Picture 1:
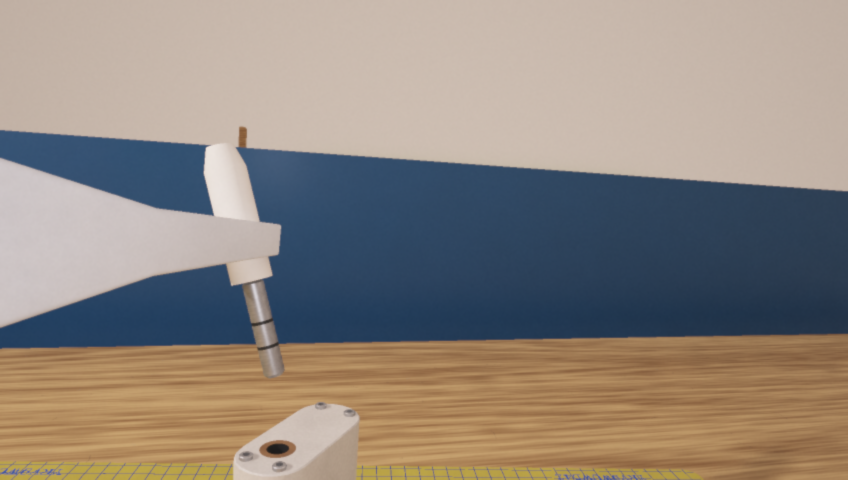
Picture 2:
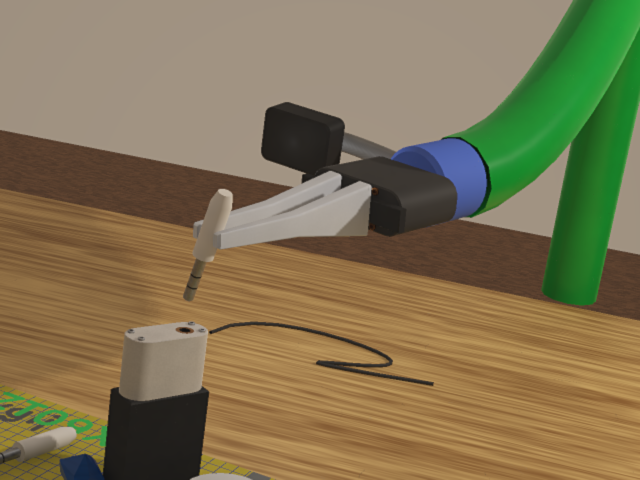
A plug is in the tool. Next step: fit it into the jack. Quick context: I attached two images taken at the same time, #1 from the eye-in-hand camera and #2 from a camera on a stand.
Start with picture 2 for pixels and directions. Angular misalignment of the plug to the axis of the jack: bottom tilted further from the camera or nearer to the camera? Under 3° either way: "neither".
further
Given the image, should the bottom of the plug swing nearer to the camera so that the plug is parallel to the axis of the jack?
yes
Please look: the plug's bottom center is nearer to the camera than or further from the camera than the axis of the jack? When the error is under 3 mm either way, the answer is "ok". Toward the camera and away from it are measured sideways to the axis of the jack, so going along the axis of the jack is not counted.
nearer
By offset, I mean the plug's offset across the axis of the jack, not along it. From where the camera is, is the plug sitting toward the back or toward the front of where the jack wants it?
front
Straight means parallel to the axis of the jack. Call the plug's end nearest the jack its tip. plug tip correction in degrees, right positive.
11
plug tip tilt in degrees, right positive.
-11
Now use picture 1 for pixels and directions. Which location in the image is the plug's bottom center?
(275, 375)
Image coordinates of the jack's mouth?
(277, 448)
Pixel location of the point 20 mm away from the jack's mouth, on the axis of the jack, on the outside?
(280, 385)
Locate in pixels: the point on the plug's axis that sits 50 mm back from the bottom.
(236, 215)
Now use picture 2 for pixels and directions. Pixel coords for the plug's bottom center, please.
(187, 299)
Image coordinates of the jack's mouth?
(184, 330)
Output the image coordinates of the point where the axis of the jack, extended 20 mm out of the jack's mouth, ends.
(188, 297)
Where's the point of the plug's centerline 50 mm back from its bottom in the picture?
(213, 225)
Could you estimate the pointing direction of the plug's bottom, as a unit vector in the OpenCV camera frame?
[-0.34, 0.83, 0.45]
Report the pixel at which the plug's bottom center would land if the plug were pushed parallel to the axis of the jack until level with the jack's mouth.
(183, 333)
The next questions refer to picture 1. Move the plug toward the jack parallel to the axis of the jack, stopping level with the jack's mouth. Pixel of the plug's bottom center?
(272, 440)
